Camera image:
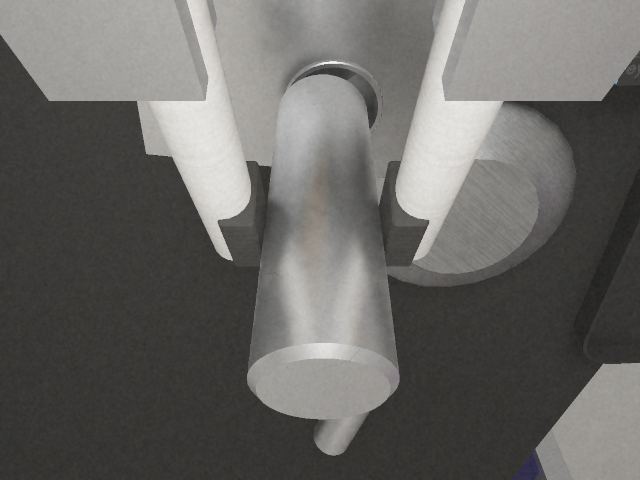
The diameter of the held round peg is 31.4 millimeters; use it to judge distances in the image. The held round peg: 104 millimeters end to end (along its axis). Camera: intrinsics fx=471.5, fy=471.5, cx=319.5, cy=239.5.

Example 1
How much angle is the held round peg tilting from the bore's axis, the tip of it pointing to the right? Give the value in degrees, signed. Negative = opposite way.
0.1

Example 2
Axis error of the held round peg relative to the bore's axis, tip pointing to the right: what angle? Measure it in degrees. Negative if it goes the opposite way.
0.1

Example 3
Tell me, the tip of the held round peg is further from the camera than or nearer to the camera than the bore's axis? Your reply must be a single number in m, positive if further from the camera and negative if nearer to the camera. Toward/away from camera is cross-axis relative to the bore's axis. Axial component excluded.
-0.0005

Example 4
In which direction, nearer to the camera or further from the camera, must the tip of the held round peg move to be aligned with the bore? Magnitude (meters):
Further, 0.0005 m

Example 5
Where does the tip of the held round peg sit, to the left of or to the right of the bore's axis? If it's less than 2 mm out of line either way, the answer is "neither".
Left

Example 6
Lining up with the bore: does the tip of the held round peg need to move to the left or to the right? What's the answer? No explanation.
Right

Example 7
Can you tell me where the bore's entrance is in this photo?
[332, 110]

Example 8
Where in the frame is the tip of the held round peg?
[322, 113]

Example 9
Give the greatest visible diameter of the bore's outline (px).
90 px

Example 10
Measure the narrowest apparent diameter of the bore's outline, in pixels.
79 px

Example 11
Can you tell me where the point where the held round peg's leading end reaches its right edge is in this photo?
[361, 112]

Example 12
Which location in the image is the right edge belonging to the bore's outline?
[377, 109]

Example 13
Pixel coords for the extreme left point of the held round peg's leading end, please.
[284, 114]

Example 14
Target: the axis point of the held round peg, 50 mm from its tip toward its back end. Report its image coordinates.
[322, 209]

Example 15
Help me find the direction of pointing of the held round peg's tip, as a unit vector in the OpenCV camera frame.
[0.00, -0.73, 0.68]

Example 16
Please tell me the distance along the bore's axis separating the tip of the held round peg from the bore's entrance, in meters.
0.0026 m

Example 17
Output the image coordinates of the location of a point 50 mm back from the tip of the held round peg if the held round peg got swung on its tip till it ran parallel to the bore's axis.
[323, 209]

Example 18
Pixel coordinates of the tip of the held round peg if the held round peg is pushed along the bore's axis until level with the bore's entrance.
[322, 109]

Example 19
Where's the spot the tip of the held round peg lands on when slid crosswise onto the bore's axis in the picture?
[332, 114]

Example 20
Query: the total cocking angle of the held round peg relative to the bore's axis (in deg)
0.1°
